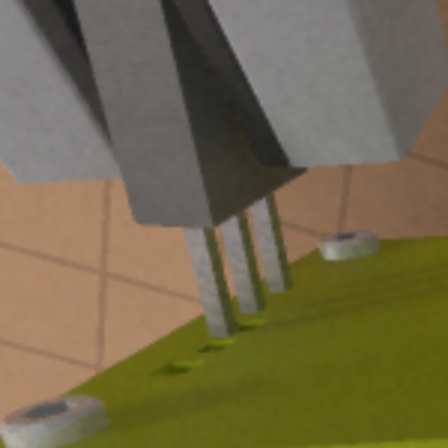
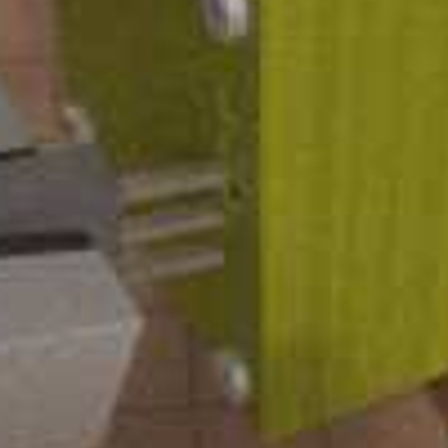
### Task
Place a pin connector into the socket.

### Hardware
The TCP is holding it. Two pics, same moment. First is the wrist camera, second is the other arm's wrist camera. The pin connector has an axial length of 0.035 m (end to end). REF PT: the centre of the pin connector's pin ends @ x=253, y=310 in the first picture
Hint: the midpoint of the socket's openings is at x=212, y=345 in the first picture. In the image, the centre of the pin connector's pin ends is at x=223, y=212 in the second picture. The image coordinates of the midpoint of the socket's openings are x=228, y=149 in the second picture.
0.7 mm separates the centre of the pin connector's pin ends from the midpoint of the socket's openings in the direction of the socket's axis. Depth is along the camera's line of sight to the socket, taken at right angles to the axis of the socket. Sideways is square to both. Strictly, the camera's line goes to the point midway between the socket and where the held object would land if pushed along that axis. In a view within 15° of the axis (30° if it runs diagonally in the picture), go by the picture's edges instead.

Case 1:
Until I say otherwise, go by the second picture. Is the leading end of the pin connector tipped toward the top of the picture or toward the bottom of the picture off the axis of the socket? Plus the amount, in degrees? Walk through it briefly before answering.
Leading end at x=223, y=212
10 mm back along its center line: x=117, y=233
If it were straight, that would be at x=123, y=249
The difference has a component of 17.2 px toward the top of the picture
At about 11.5 px/mm, that's 17.2 / 11.5 = 1.5 mm
Its rear end leans asin(1.5 / 10) = 9° that way, so its leading end points toward the bottom of the picture
So: 9 deg down

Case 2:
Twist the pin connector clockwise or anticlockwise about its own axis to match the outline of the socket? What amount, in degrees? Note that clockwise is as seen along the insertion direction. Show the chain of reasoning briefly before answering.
Across its leading end, its midline runs from x=221, y=206 to x=226, y=218
Matched to the socket, that would run from x=221, y=206 to x=226, y=218
So it's rolled about 0°
So: 0 deg

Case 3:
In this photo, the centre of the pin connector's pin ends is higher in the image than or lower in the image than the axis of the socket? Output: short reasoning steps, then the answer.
Leading end at x=223, y=212, socket at x=228, y=149
Gap along the axis ≈ 0.7 mm
Pushed straight in, it lands at x=230, y=209
Its miss has a component of 56.9 px toward the bottom of the picture
Scale that way ≈ 11.58 px/mm
Offset = 56.9 / 11.58 = 4.9 mm
So: lower

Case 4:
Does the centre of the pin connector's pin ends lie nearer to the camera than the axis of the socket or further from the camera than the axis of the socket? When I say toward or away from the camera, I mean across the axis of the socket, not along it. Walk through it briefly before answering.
The second picture: leading end at x=223, y=212, socket at x=228, y=149
The first picture: leading end at x=253, y=310, socket at x=212, y=345
Let g be the gap along the axis, d the offset away from the second picture's camera, and s the offset downward in the second picture
s ≈ 4.9 mm
In the second picture it looks 2.3 mm out along the axis: 0.95 g + 0.3 d = 2.3
In the first picture it looks 4.0 mm across the axis (right is positive): 0.97 d - 0.26 s = 4.0
Solving: g = 0.7 mm, d = 5.4 mm
So: further
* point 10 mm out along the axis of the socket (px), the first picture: x=172, y=230
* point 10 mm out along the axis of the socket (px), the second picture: x=124, y=187
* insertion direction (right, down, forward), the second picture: [0.90, -0.39, 0.22]
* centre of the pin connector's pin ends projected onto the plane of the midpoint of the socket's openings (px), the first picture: x=256, y=317
